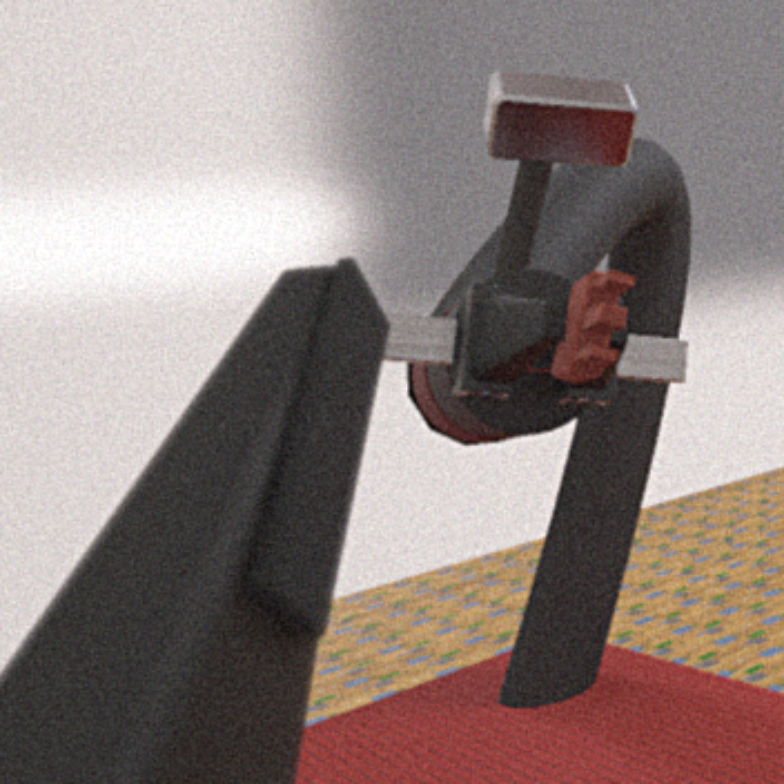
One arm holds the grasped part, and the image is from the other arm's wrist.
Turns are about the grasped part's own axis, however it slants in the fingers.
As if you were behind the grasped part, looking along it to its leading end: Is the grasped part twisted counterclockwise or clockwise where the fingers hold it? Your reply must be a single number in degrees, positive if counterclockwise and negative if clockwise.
9

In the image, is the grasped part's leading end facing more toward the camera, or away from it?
toward

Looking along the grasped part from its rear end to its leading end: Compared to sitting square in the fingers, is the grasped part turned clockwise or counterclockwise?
counterclockwise

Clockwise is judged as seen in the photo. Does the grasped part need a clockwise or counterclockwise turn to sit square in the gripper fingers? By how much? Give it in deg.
9° counterclockwise
